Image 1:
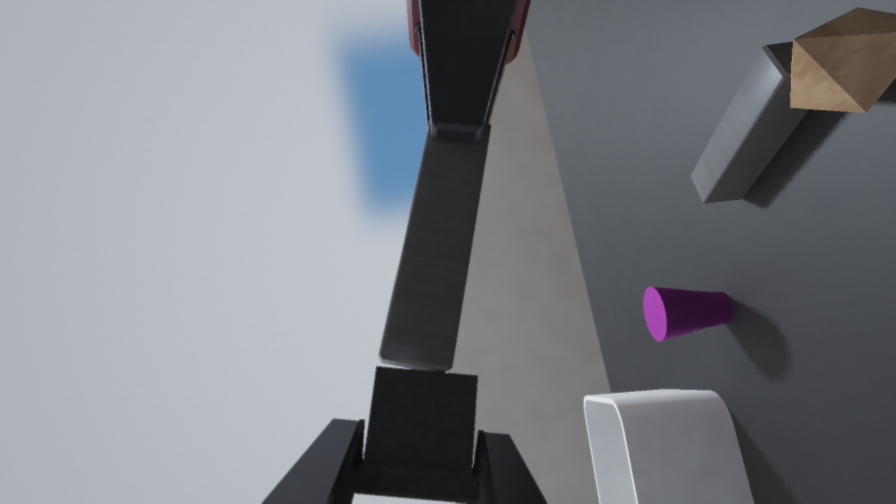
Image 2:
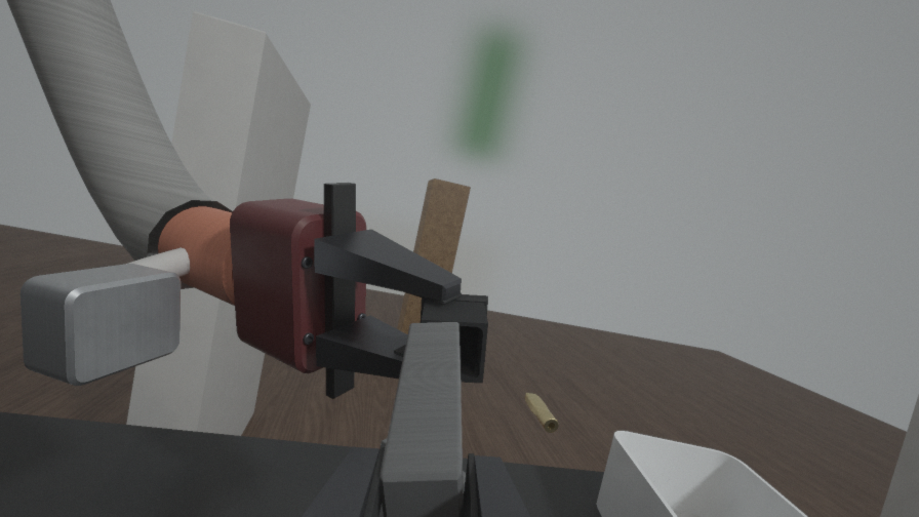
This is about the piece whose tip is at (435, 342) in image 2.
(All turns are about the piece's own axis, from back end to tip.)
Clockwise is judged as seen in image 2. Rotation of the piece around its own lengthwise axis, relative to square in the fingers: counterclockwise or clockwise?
Counterclockwise
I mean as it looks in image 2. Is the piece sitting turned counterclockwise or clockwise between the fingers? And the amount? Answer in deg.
Counterclockwise, 7°
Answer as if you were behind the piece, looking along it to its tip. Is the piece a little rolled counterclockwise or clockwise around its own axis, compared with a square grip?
Counterclockwise
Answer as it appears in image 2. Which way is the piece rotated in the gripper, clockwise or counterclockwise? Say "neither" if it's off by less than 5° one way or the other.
Counterclockwise
